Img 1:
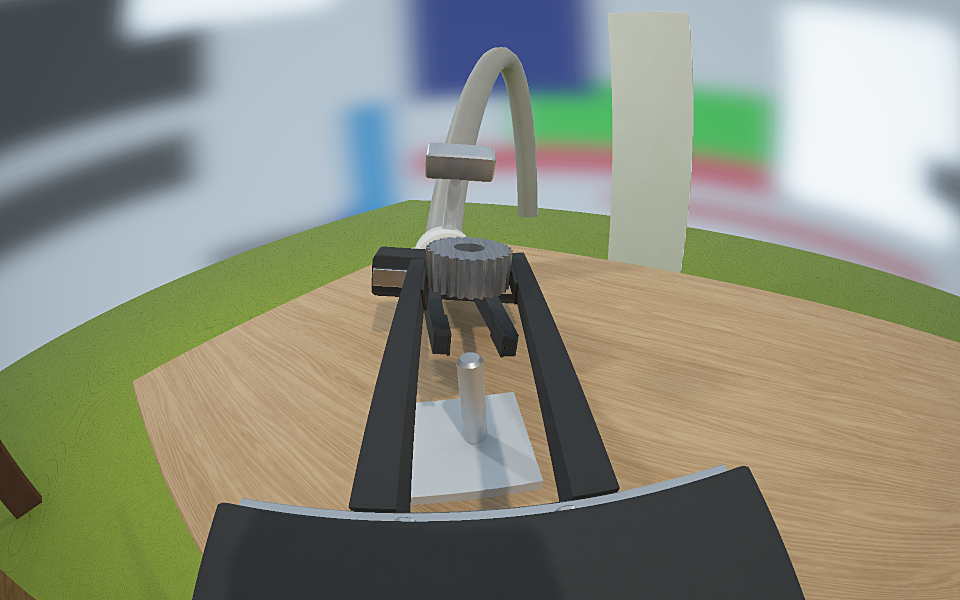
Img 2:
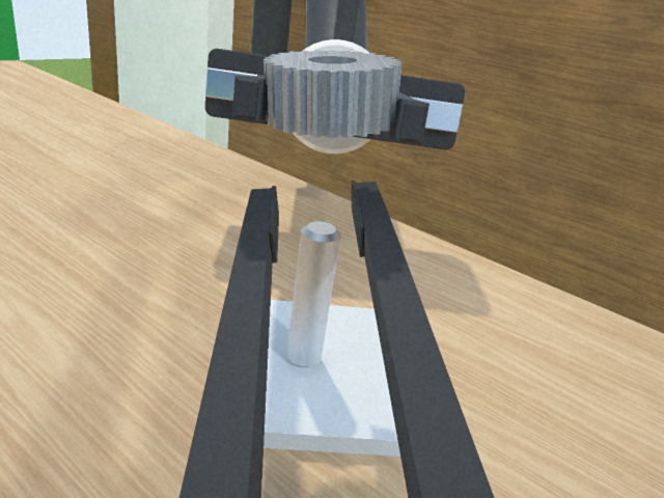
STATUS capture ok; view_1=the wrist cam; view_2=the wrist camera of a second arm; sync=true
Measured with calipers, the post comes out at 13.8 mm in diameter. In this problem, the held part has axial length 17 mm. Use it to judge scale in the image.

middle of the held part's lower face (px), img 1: [467, 282]
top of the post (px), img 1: [469, 357]
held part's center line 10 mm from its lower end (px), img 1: [468, 262]
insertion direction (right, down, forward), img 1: [0.05, 0.91, 0.42]
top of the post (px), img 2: [321, 227]
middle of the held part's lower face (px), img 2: [331, 119]
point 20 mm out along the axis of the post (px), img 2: [329, 172]
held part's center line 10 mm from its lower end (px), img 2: [332, 85]
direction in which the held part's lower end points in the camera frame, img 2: [-0.02, 0.88, 0.47]
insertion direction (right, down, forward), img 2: [-0.13, 0.88, 0.46]
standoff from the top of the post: 38.3 mm
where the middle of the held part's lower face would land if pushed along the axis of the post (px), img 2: [316, 233]
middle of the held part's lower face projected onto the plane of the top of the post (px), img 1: [472, 352]
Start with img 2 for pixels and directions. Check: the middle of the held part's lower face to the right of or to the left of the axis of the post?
left
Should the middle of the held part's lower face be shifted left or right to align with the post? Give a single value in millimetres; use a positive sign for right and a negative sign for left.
1.5
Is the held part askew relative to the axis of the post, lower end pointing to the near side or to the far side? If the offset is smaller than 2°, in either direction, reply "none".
none
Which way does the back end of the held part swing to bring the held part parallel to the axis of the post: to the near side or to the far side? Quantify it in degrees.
far side, 0.7°
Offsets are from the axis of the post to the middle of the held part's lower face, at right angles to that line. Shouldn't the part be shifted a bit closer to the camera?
No
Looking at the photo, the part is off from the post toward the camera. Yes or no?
Yes
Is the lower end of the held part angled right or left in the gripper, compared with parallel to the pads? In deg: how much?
right, 6.4°
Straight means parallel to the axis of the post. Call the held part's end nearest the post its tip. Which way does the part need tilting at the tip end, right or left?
Left
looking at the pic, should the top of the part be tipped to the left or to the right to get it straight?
right
